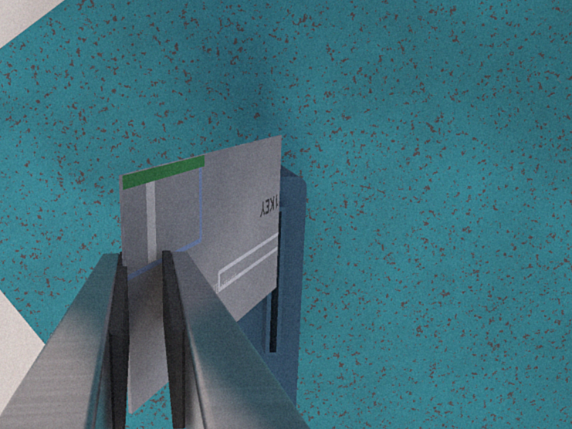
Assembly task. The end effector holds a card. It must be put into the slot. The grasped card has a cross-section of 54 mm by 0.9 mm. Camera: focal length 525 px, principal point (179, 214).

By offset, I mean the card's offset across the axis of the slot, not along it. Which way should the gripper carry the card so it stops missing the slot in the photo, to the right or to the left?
It should carry it to the right.
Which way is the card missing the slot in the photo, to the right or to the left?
It's missing it to the left.
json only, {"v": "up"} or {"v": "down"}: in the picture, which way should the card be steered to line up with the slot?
{"v": "down"}
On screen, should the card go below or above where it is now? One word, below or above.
below
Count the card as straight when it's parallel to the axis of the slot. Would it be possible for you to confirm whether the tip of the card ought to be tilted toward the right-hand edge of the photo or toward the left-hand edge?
It ought to be tilted toward the left-hand edge.
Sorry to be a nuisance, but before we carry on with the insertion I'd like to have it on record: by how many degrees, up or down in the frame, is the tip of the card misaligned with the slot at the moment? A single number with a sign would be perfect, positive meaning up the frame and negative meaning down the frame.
+2°
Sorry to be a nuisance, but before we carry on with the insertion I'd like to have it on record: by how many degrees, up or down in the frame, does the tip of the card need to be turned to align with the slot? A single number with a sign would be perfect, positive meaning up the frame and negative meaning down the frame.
-2°
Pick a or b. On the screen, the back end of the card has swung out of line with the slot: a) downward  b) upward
a
